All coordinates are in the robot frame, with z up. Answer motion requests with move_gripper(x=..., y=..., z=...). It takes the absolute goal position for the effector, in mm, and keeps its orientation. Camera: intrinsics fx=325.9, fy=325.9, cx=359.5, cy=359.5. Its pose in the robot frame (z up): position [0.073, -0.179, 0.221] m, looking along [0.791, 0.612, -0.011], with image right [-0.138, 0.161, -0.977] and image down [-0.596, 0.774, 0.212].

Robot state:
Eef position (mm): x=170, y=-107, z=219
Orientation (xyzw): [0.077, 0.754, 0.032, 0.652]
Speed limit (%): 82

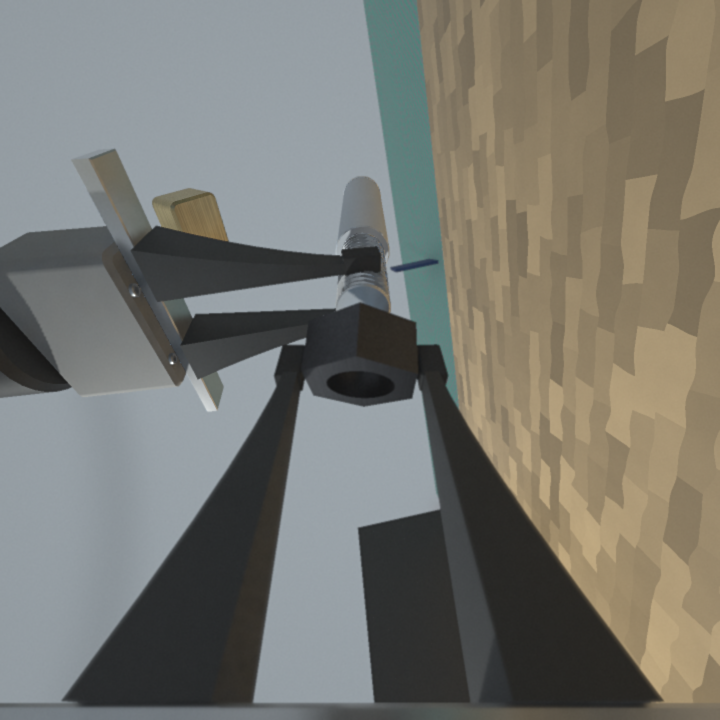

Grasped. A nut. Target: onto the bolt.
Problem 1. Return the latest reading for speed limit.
82%
